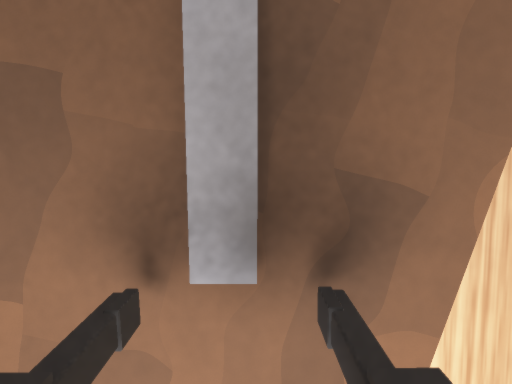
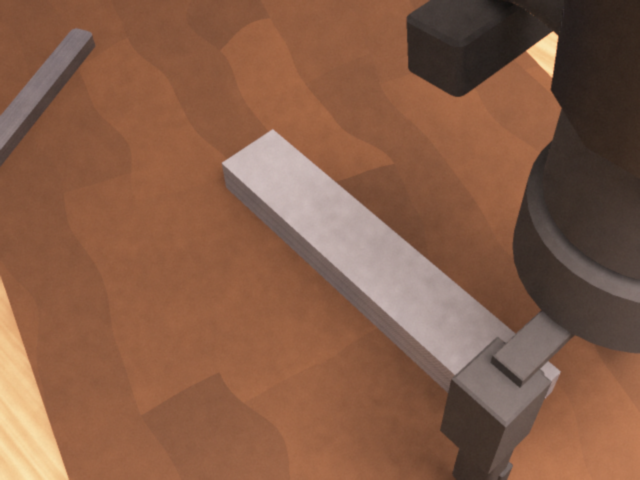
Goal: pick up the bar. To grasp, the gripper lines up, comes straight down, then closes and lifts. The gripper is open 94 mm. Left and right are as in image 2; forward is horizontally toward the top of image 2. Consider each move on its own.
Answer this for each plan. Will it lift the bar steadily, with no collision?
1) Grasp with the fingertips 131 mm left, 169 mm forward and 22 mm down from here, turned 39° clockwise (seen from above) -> No
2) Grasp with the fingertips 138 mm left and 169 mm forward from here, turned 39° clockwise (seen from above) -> No
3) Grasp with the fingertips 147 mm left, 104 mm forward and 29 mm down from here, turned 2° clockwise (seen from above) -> No
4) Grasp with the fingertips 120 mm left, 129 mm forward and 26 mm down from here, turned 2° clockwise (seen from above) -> Yes
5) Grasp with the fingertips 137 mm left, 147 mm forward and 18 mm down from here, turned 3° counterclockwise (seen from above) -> Yes
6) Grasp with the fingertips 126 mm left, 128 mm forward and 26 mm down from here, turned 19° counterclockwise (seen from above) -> No
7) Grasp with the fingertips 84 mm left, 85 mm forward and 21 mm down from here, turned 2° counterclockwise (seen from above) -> Yes
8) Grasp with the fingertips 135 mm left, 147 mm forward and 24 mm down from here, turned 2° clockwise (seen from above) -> Yes
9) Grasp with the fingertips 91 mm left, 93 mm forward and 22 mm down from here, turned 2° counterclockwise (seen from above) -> Yes
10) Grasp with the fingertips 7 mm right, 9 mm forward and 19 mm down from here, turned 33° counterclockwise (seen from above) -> No
